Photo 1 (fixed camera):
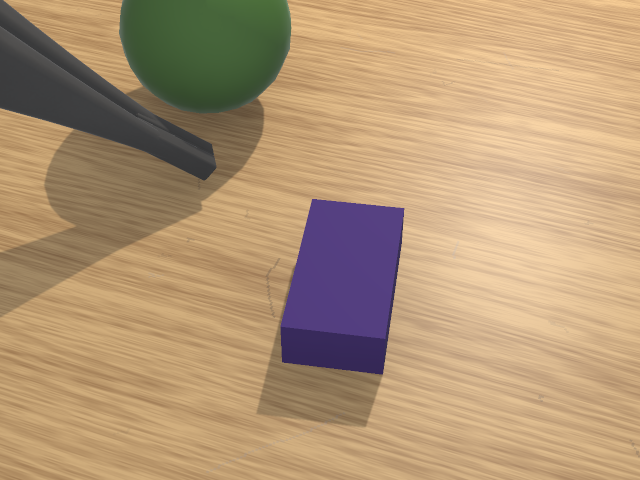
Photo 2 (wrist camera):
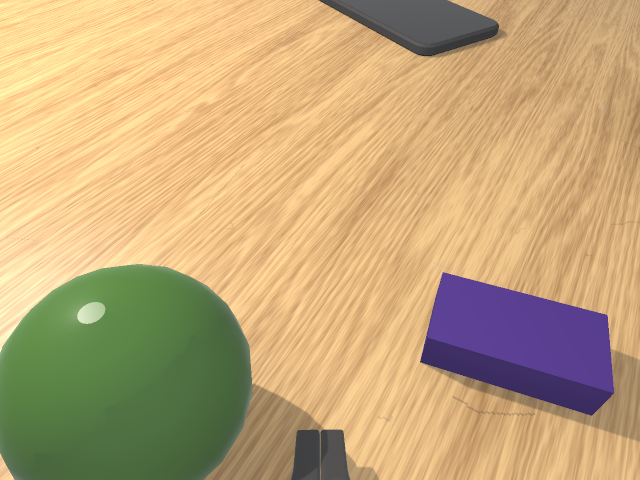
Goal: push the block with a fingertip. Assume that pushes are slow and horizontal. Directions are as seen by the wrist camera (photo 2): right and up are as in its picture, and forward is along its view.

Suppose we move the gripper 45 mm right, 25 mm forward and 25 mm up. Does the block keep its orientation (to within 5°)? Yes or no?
No

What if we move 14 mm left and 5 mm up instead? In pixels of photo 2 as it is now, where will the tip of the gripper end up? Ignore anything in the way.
(268, 423)
